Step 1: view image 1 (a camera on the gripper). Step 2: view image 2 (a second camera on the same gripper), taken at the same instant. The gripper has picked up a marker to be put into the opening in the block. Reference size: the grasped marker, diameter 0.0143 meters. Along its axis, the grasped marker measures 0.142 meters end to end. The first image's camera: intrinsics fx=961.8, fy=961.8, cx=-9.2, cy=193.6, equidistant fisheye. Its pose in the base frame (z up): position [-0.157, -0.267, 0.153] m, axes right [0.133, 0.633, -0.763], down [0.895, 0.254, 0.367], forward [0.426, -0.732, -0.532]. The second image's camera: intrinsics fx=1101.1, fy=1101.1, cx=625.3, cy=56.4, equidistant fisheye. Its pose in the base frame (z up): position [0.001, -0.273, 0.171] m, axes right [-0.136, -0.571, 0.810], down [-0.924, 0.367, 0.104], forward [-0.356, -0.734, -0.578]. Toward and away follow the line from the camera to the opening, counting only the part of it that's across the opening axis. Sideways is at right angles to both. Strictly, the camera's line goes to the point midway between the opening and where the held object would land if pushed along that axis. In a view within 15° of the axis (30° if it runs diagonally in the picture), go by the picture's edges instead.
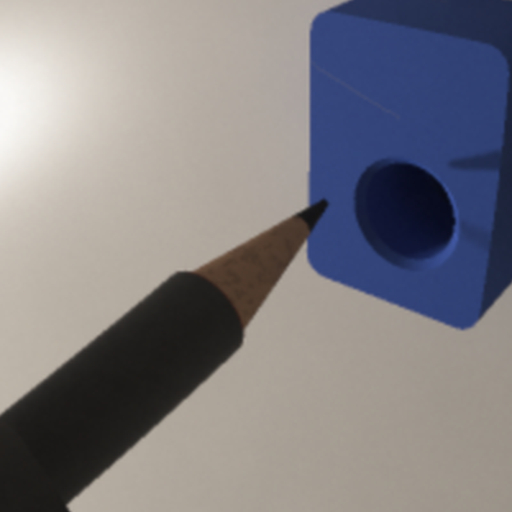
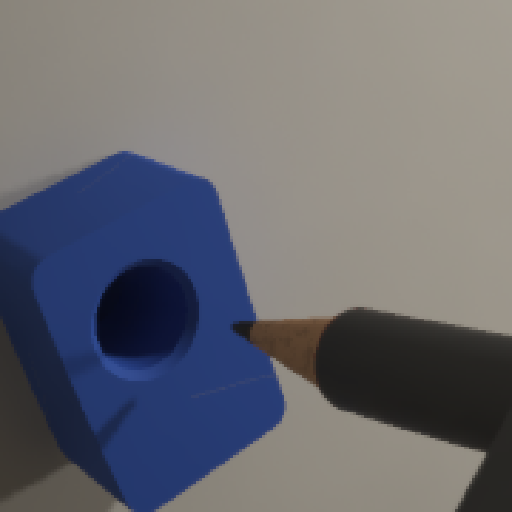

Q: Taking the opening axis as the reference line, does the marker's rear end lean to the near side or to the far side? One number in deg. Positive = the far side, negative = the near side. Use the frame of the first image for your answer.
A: 7
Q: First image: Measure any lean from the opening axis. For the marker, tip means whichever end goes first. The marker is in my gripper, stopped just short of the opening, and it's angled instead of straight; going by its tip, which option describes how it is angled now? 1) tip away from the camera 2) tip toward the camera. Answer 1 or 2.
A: 2
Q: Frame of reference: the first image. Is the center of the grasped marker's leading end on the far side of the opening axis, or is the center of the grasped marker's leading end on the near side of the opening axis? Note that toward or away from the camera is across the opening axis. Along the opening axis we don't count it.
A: far side
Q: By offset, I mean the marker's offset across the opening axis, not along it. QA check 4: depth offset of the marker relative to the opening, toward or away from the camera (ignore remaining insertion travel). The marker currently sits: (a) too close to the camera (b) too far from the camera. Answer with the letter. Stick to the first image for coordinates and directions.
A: b
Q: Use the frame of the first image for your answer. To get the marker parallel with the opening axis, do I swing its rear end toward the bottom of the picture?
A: no
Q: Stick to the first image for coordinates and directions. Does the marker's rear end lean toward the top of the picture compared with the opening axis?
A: no
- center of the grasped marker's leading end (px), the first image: (325, 202)
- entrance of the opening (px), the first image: (405, 215)
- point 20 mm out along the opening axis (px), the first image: (342, 266)
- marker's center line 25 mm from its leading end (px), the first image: (230, 289)
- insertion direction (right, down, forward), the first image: [0.76, -0.37, 0.53]
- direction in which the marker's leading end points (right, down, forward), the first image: [0.74, -0.50, 0.45]
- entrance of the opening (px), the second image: (146, 320)
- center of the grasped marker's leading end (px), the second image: (234, 326)
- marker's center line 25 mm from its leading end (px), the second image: (329, 352)
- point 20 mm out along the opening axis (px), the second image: (216, 360)
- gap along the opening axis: 9.8 mm
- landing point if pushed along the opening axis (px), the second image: (201, 309)
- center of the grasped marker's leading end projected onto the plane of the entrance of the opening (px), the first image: (356, 180)
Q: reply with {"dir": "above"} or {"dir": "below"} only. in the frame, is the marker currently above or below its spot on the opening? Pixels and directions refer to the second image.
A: {"dir": "above"}
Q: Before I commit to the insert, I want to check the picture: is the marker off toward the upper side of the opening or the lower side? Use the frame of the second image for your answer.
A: It's off toward the upper side in the picture.
